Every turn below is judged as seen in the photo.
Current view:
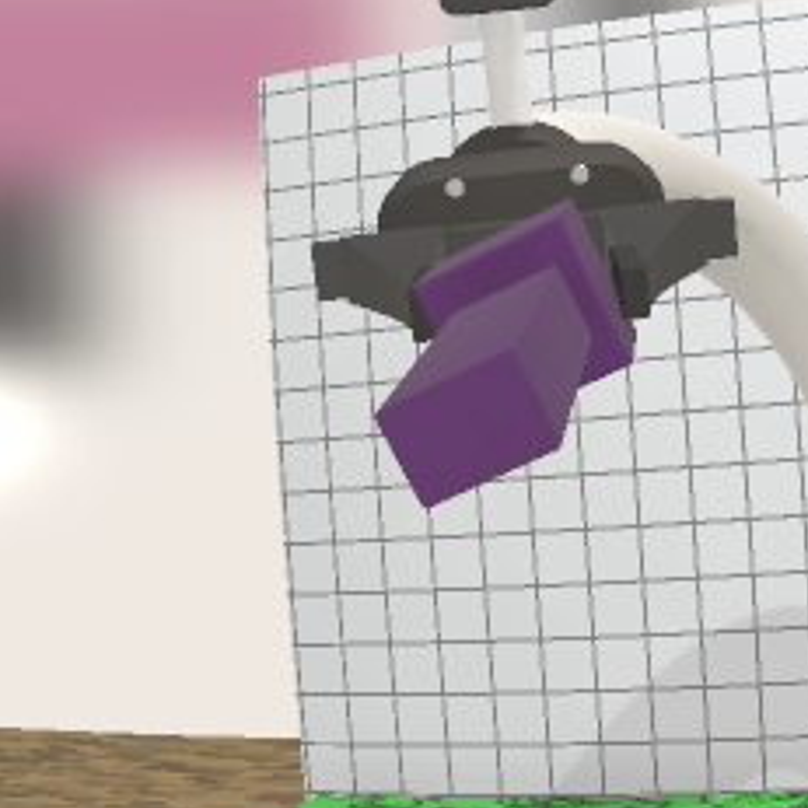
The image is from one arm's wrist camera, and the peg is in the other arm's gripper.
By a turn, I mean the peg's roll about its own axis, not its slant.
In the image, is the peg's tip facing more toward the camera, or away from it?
toward

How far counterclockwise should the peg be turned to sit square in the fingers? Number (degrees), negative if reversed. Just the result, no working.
-20.7
